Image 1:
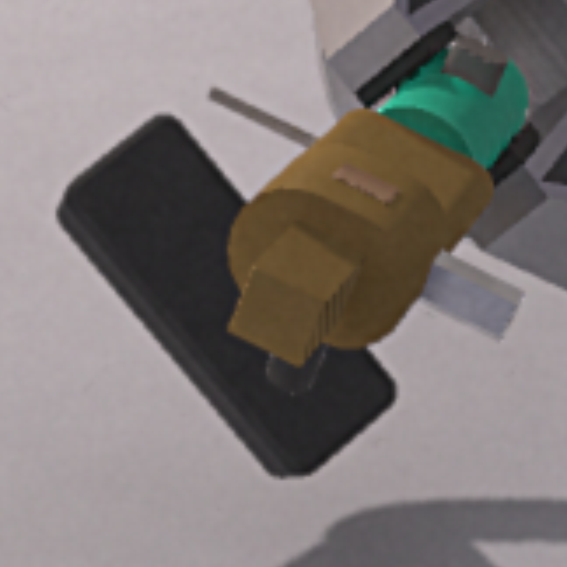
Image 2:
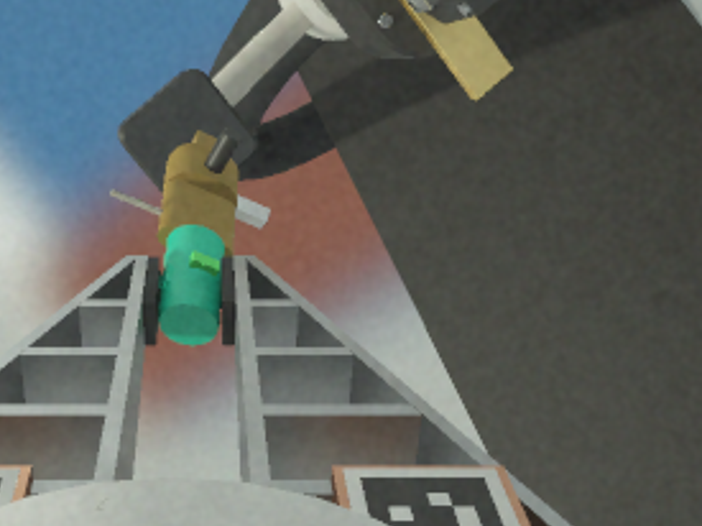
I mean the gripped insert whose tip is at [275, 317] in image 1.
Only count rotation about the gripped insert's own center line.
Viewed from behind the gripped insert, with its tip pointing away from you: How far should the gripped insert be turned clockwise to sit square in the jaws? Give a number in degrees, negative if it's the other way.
-26

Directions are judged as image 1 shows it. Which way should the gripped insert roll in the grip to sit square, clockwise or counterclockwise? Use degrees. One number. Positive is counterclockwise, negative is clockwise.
-26
